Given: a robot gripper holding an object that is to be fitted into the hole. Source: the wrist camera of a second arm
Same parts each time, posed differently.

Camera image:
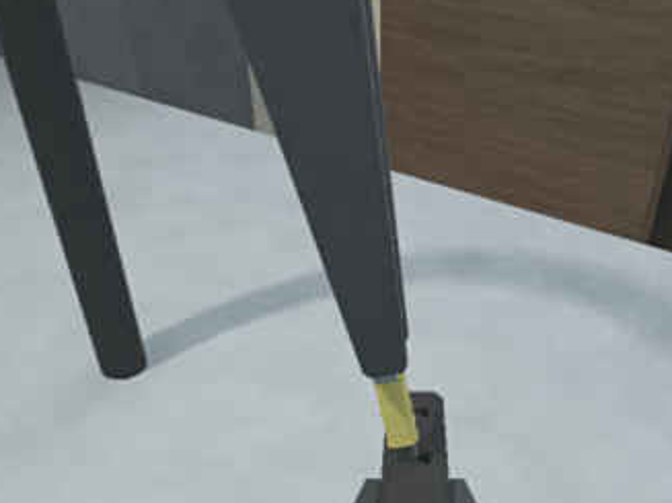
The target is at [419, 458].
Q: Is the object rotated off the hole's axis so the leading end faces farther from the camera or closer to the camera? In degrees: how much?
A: Closer, 1°

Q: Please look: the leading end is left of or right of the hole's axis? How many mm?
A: Left, 3.0 mm

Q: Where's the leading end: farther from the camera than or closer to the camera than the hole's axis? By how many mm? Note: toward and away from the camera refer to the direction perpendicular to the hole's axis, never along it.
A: Closer, 0.1 mm
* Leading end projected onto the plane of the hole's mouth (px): [406, 458]

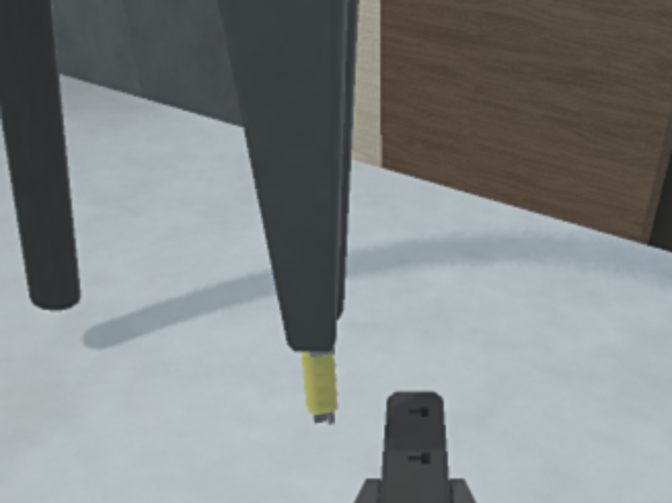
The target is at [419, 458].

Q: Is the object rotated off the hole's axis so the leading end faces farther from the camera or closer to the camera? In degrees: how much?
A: Farther, 9°

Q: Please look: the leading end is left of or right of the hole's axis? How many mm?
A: Left, 23.1 mm

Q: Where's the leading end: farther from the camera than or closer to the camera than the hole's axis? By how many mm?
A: Farther, 7.6 mm
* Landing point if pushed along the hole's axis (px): [324, 445]

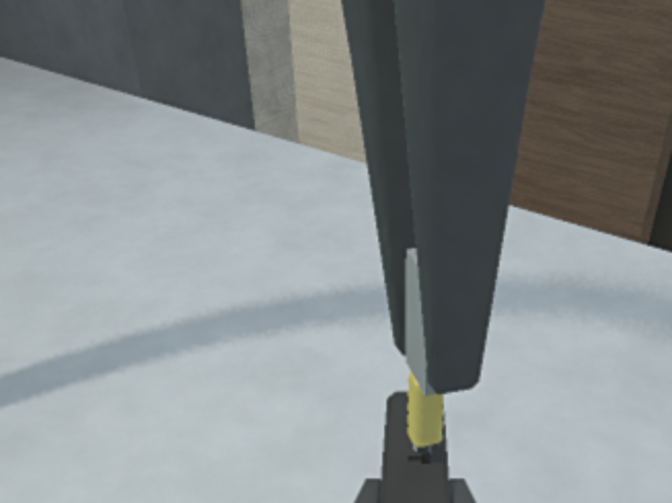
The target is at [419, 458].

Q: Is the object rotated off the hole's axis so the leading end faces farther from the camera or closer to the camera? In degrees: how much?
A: Farther, 14°

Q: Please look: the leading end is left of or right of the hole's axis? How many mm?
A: Right, 1.2 mm

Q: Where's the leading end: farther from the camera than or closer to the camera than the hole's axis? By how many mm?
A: Farther, 0.1 mm
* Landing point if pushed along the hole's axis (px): [424, 458]

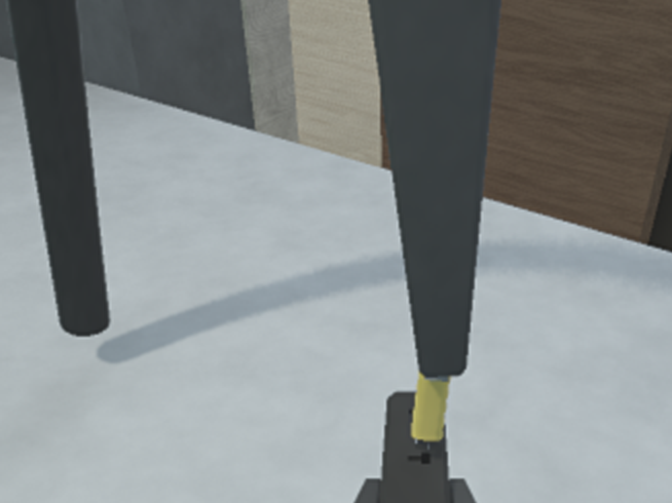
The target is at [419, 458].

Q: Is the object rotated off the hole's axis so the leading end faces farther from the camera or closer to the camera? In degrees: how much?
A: Farther, 5°

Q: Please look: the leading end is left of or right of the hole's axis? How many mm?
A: Right, 1.3 mm

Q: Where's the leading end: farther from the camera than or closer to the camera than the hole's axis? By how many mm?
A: Farther, 0.9 mm
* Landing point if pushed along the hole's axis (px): [424, 456]

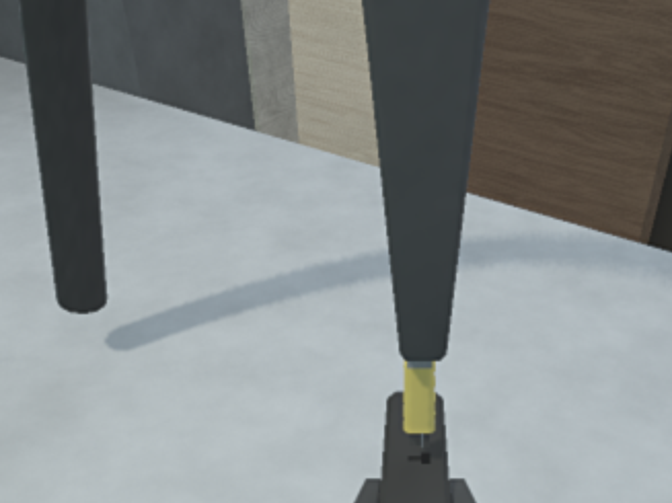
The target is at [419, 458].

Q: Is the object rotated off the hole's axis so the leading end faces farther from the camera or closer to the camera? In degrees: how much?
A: 0°

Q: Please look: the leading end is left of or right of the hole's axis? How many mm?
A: 0.0 mm

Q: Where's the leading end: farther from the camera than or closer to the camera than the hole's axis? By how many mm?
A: 0.0 mm
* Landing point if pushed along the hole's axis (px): [419, 458]

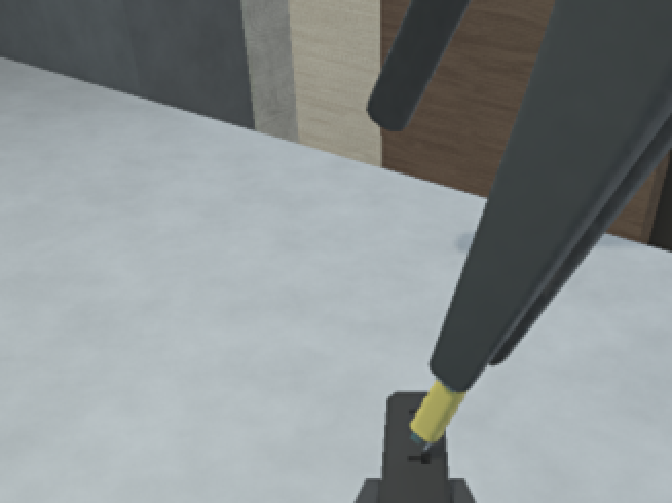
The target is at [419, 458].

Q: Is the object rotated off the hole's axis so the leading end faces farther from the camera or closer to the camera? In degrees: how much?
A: Farther, 14°

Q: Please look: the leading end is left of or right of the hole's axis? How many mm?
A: 0.0 mm

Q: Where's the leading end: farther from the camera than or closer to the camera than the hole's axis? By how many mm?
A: Farther, 1.6 mm
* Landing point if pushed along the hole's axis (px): [419, 454]

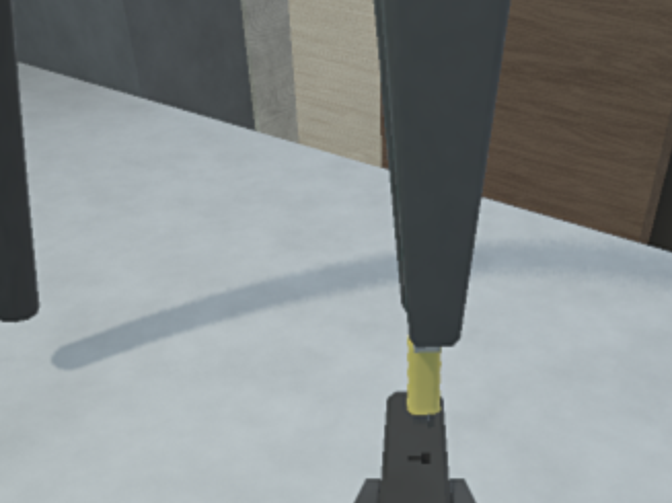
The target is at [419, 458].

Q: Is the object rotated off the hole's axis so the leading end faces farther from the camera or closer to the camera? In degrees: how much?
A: Farther, 8°

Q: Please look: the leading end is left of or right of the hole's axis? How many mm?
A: Right, 0.9 mm

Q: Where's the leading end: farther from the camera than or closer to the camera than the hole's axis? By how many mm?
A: Closer, 3.1 mm
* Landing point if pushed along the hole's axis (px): [423, 464]

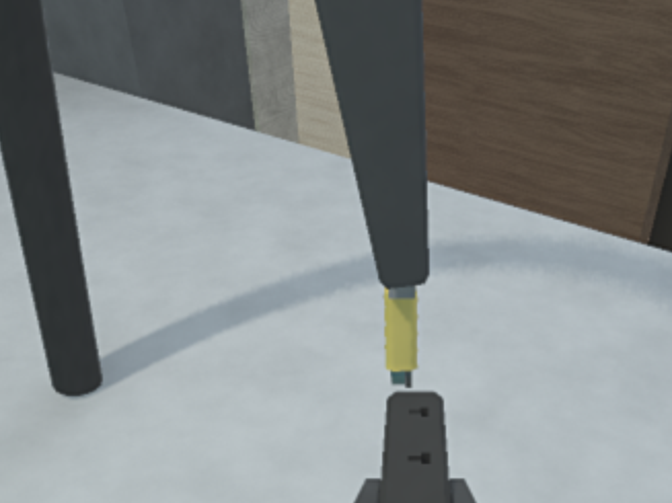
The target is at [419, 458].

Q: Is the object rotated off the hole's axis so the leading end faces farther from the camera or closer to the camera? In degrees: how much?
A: 0°

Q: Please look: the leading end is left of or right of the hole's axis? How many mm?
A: Left, 4.1 mm

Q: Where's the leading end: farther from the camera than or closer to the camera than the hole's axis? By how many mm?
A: Closer, 0.4 mm
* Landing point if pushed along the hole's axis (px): [402, 459]
